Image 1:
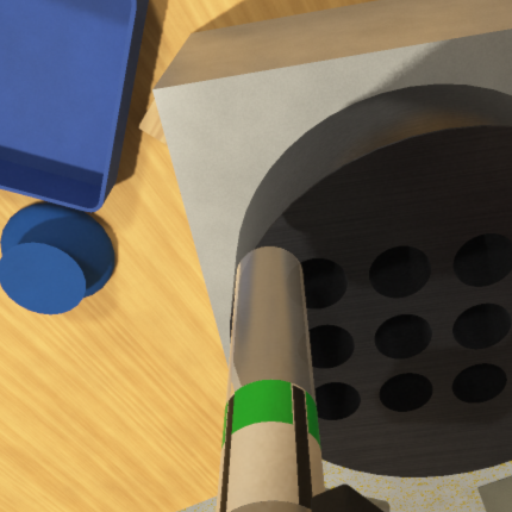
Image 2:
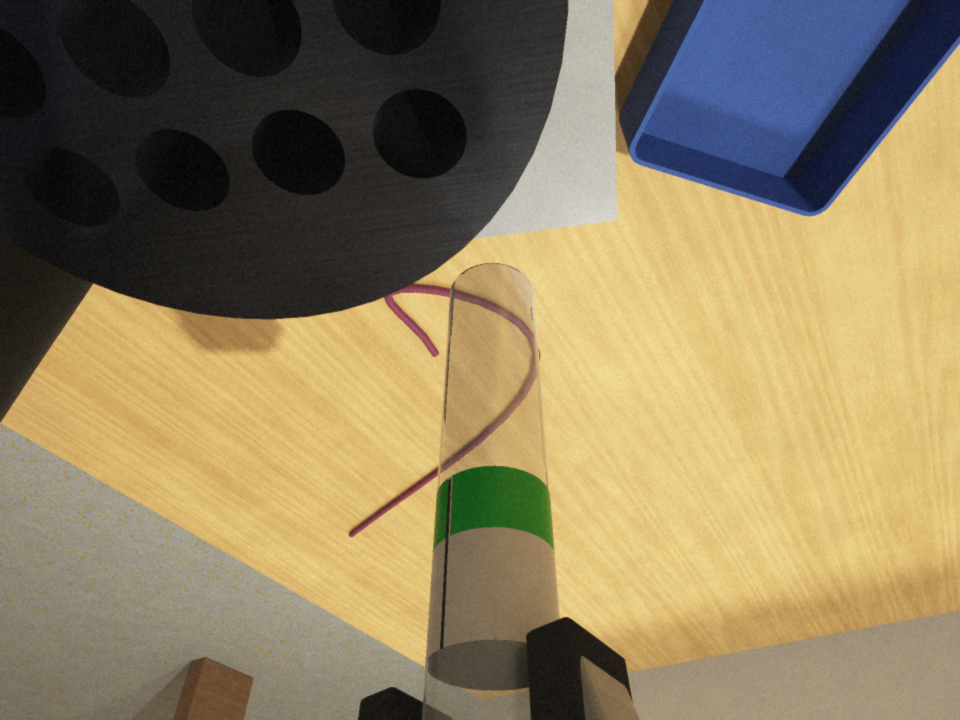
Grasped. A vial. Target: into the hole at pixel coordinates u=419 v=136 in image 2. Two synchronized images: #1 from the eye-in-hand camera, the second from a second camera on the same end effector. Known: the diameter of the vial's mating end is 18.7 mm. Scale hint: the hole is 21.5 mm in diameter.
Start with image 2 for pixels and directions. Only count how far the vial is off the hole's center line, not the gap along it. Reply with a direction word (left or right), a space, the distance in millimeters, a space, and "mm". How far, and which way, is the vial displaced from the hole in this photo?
right 18 mm
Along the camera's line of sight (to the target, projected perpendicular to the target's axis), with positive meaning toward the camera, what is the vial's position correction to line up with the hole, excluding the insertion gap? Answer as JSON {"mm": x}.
{"mm": 22}
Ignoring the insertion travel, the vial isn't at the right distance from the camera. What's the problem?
It's too far from the camera.
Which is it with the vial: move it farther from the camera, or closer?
Move it closer to the camera, 22 mm.
